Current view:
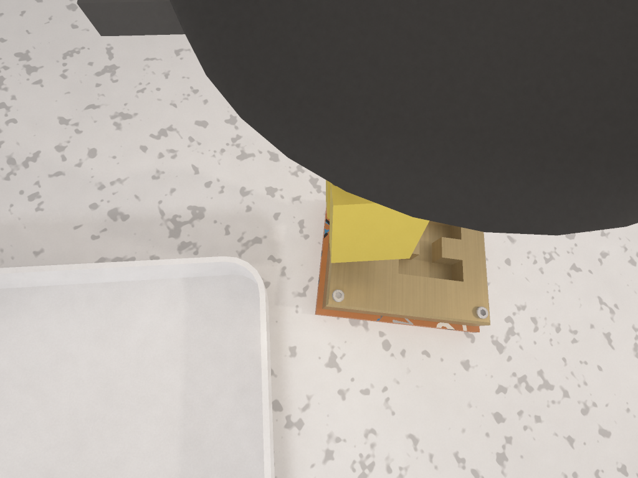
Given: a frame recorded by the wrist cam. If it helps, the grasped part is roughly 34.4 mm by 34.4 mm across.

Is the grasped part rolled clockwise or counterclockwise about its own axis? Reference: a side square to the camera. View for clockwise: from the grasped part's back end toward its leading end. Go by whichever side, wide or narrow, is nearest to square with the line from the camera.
Counterclockwise

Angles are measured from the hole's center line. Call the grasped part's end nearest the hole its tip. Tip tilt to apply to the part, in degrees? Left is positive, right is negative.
+7°

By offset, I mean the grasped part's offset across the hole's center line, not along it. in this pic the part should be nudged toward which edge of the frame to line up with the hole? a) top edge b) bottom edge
b

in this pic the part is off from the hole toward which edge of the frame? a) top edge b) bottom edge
a

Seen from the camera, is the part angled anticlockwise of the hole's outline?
Yes

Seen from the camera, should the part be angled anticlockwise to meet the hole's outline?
No

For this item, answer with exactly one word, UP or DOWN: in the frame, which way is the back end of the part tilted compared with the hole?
UP

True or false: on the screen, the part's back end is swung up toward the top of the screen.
True

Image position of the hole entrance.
(430, 245)

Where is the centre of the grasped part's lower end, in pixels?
(365, 227)

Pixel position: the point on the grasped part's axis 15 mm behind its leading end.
(369, 208)

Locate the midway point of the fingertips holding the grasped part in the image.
(373, 193)

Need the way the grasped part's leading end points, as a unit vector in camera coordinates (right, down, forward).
[0.02, 0.50, 0.87]

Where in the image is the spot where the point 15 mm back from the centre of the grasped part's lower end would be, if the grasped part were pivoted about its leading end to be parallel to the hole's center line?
(374, 215)

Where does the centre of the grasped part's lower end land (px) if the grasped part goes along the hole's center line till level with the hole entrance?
(356, 239)
